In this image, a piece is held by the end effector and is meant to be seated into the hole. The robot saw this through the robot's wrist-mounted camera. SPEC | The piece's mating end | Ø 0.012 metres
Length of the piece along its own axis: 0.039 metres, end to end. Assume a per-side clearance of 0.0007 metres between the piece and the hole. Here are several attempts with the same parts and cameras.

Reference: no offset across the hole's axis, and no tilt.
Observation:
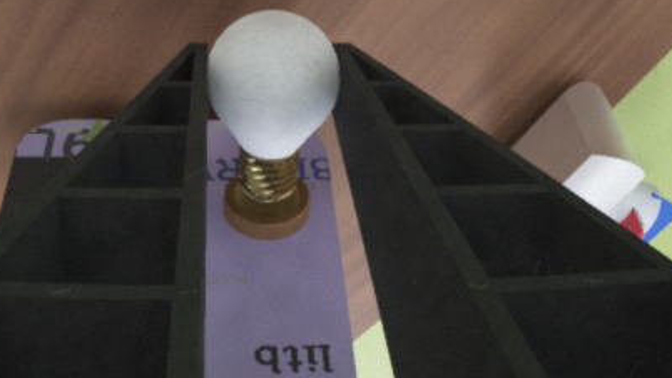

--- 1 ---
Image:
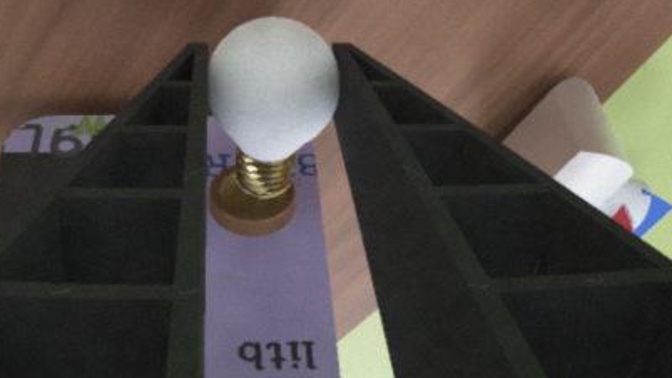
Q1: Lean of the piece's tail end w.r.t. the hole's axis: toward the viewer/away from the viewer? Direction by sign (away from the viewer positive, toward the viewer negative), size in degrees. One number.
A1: -6.3

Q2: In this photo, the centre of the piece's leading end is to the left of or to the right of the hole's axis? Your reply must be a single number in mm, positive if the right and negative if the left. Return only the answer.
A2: 2.0

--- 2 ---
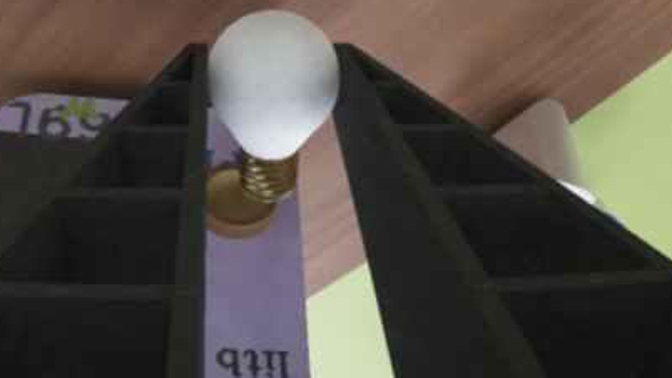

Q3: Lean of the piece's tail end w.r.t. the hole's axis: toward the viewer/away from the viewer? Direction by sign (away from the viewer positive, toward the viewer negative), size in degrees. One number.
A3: 5.4

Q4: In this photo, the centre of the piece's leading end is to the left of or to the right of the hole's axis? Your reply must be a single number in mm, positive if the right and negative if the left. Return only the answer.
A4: 5.8

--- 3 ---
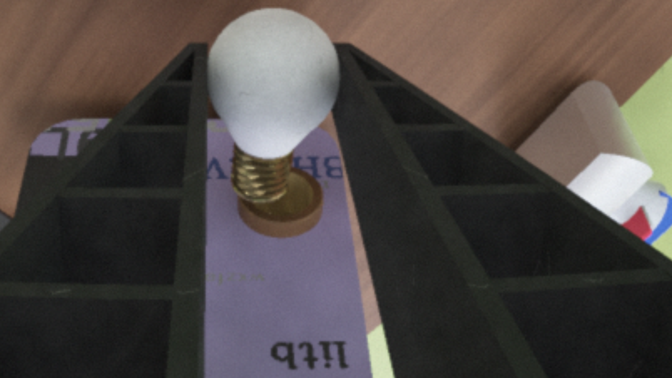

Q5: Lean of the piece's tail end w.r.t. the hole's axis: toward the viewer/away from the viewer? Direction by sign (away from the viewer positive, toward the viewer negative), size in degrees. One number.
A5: 2.3

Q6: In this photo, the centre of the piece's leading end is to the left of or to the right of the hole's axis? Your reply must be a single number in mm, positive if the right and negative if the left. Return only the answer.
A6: -4.6

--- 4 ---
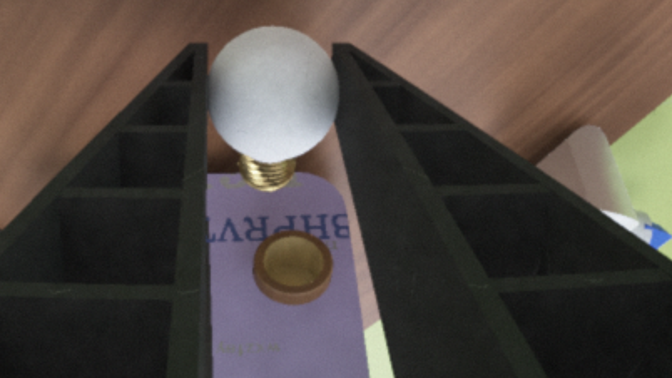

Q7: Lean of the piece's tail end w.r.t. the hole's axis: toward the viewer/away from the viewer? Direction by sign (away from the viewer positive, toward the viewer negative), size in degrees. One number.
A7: -8.6

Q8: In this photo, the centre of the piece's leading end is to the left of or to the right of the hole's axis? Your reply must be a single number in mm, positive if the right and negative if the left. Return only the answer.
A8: -7.6

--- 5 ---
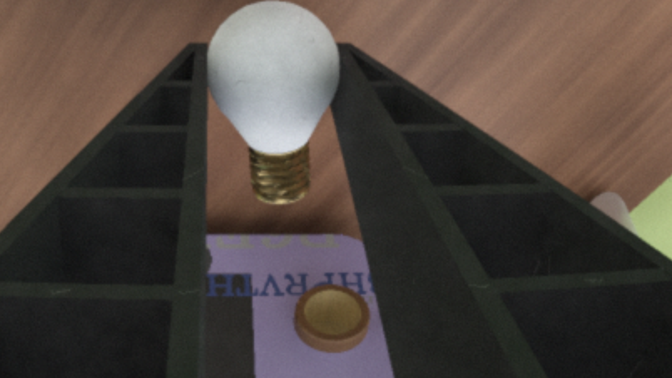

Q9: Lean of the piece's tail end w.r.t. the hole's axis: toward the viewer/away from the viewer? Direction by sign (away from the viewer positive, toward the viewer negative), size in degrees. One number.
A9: 8.8

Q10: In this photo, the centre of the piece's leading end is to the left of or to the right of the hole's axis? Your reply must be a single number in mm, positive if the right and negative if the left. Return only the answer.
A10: -13.8

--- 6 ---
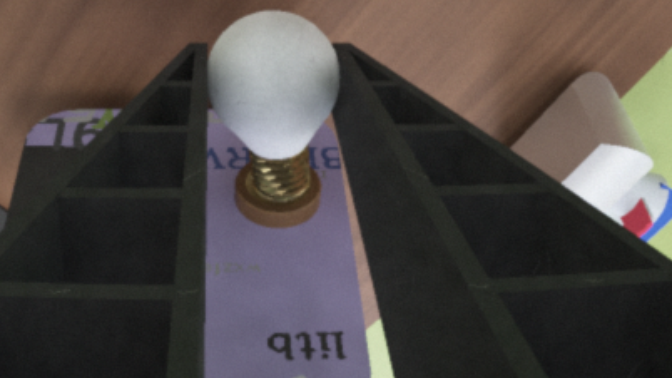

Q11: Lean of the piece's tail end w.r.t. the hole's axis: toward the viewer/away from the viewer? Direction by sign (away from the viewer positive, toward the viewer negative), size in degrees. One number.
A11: -0.8

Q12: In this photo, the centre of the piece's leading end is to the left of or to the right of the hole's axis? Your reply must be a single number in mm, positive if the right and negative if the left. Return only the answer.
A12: 0.6

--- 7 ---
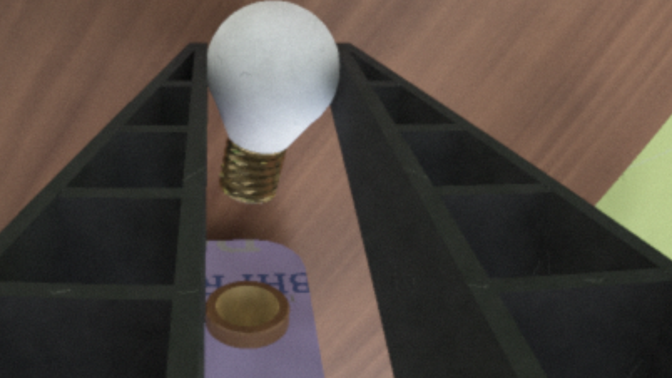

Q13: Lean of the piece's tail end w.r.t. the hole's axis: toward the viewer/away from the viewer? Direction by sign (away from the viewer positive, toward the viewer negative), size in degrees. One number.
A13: -0.2

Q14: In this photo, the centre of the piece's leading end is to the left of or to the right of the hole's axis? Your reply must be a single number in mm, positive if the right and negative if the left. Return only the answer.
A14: -0.5
